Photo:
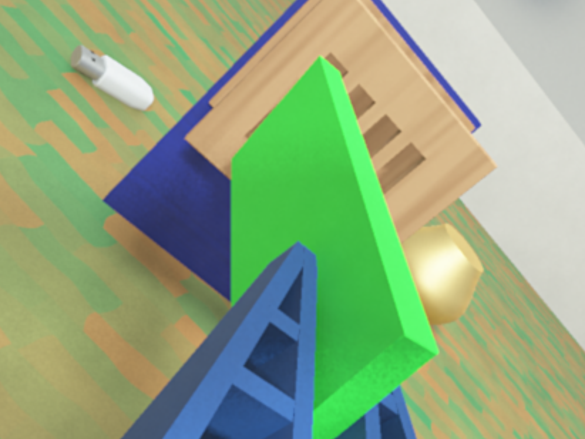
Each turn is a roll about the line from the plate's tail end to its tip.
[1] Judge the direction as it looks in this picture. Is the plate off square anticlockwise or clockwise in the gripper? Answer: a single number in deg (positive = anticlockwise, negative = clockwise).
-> 5
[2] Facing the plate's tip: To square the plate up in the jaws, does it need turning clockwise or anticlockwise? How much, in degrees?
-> anticlockwise, 5°
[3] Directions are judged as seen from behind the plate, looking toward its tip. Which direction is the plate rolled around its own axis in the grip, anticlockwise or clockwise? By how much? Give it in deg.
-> anticlockwise, 5°
